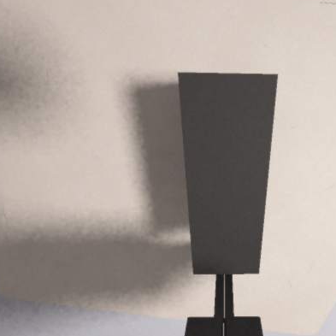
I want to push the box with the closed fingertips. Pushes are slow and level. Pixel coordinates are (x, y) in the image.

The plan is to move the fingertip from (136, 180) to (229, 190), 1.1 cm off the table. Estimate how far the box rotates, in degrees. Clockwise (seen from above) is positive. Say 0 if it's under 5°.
-24
